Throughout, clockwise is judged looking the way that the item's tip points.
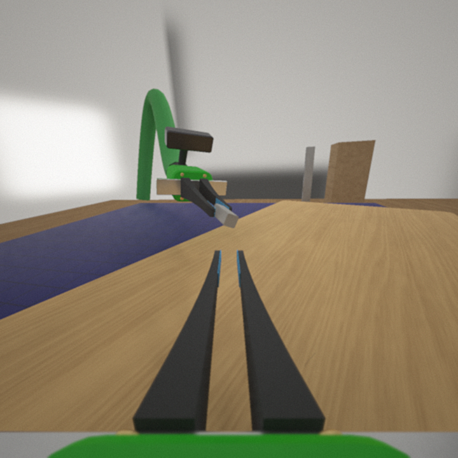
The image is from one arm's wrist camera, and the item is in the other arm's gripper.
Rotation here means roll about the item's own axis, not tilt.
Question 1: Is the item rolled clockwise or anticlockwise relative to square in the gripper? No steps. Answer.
anticlockwise
